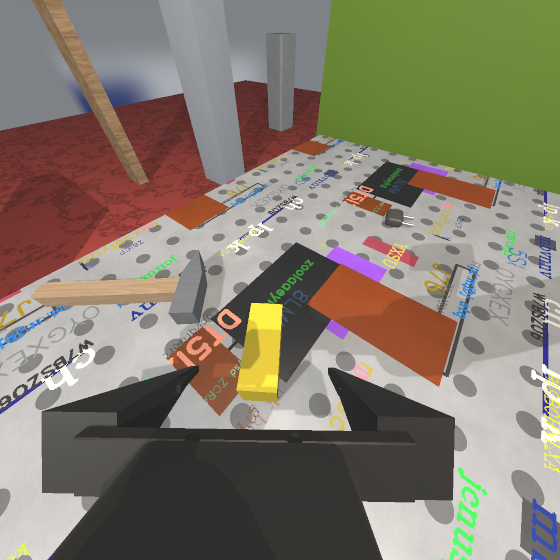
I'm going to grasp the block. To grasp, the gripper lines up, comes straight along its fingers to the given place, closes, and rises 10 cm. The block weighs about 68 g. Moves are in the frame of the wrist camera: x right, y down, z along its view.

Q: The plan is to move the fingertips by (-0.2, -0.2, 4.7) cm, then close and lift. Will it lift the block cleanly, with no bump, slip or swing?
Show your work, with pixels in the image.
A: Open fingertips: (216, 345) and (313, 346)
Their height above the table: 1.1 cm
Way in: clear.
The fingers overlap it by 3.5 cm from their tips.
Width at the pads: 2.8 cm
Once gripped, the pads press on it head-on.
Weight: about 68 g
Center of mass: (263, 350)
The pads can hold that.
Answer: Yes

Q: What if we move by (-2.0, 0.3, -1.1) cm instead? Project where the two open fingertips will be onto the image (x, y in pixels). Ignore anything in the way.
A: (162, 380) and (300, 382)

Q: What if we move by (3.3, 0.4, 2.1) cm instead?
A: (251, 362) and (363, 363)
